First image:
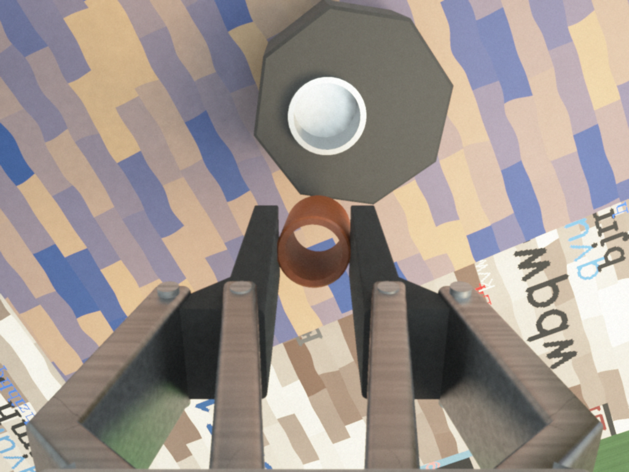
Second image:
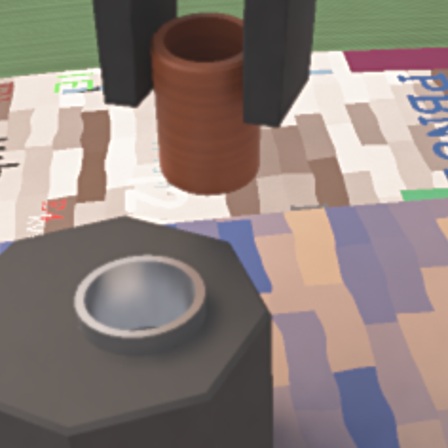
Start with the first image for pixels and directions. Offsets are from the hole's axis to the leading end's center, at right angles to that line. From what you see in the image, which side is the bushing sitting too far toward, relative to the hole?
The left
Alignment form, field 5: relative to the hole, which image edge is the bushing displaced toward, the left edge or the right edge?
Left edge
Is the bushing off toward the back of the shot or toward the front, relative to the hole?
Toward the back
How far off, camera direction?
32 mm too far from the camera.
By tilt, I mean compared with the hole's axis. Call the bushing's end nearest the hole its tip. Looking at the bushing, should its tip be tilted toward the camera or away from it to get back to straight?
toward
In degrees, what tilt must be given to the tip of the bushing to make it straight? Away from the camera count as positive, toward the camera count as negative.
-8.6°
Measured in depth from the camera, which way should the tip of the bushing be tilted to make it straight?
Toward the camera
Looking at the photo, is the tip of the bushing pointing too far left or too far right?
It's pointing too far right.
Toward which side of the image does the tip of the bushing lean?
Right
